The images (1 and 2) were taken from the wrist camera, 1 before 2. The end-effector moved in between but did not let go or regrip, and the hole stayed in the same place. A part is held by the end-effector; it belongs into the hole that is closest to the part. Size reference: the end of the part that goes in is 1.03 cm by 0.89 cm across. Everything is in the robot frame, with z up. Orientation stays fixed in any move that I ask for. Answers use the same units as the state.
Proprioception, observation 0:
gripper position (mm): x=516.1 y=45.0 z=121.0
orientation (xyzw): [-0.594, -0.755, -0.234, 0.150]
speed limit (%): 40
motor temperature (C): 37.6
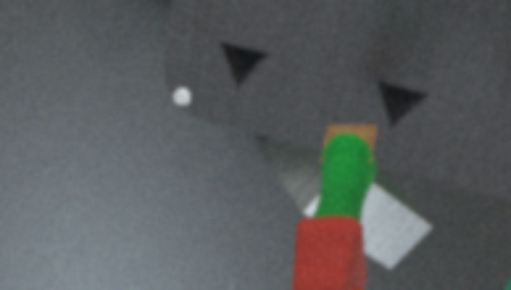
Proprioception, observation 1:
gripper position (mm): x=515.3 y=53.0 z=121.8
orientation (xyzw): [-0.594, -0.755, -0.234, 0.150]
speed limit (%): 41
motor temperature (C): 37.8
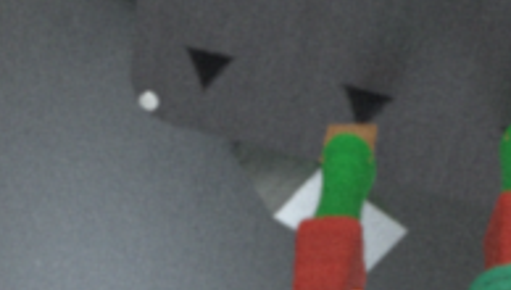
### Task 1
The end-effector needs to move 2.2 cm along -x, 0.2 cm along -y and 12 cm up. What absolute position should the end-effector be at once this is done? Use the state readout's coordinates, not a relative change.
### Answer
x=493.3 y=51.0 z=241.8
